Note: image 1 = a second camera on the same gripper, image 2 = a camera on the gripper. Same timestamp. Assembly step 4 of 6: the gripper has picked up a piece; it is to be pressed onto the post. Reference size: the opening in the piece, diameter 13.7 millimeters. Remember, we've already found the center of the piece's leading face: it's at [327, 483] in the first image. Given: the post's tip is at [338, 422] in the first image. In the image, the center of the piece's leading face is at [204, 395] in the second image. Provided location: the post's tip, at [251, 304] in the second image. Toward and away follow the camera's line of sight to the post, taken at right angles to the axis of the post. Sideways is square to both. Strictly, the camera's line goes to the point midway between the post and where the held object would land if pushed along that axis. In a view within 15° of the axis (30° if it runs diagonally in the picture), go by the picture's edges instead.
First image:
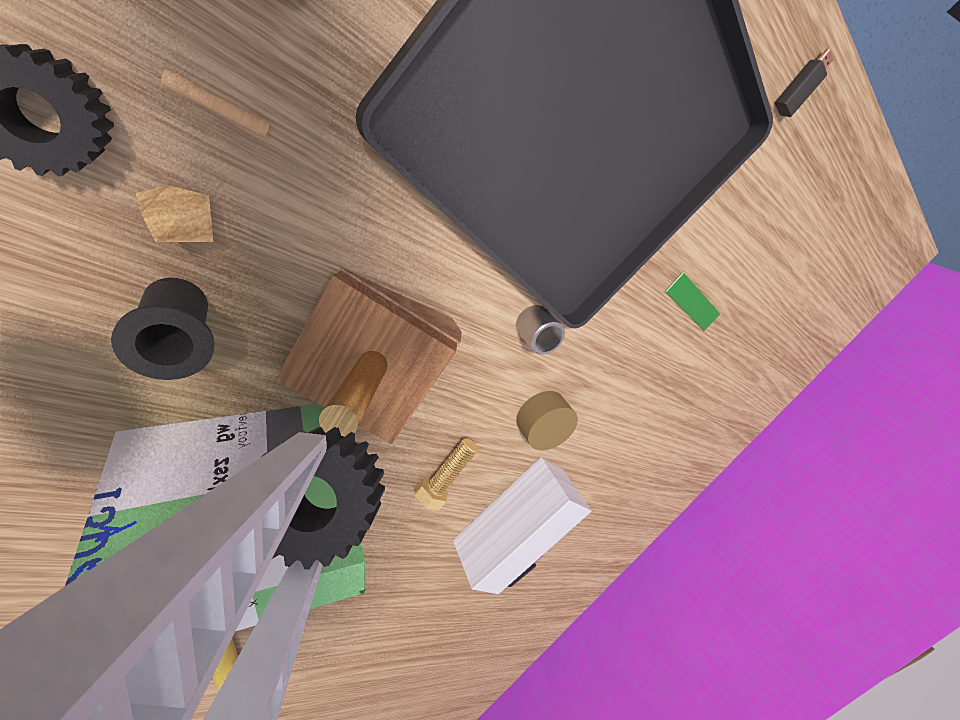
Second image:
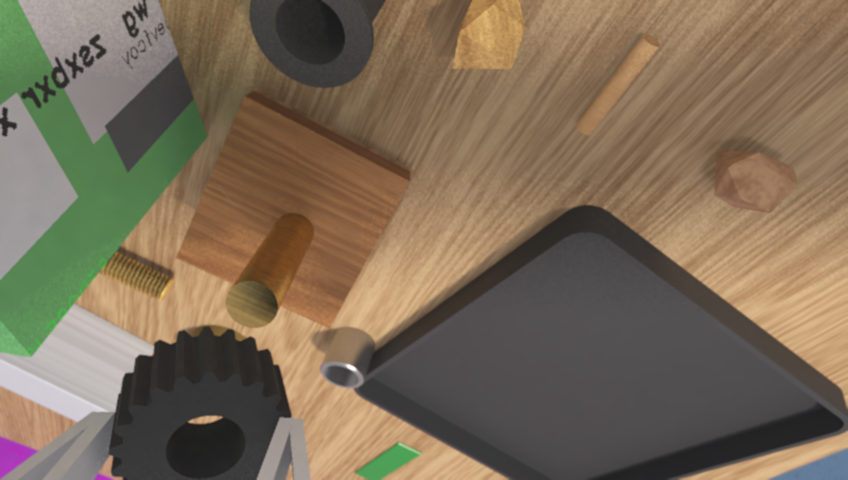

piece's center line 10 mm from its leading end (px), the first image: [316, 495]
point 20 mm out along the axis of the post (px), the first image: [318, 455]
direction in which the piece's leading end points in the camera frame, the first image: [-0.05, -0.02, 1.00]
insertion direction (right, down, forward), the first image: [0.00, -0.36, 0.93]
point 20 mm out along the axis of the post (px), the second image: [227, 347]
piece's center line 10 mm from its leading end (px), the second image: [205, 425]
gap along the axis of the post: 30 mm
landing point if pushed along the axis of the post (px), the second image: [244, 324]
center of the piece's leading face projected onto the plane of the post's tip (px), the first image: [355, 429]

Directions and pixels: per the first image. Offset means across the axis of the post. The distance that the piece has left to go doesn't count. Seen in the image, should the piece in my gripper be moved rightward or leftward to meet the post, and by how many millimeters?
Leftward, 6 mm

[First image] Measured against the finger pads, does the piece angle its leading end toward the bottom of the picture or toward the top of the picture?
down

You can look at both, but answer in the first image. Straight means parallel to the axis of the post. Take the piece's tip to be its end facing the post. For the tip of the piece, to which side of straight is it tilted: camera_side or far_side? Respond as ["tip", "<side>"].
["tip", "far_side"]
